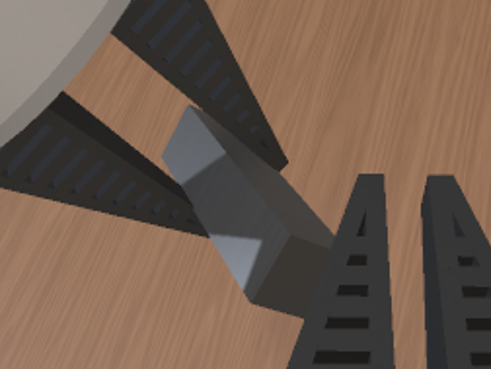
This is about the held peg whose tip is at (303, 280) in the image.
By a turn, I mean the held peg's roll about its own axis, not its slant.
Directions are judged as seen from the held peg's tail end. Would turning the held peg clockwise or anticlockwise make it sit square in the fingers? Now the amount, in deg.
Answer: 16 degrees anticlockwise

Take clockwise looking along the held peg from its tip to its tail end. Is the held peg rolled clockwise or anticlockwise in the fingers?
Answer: anticlockwise
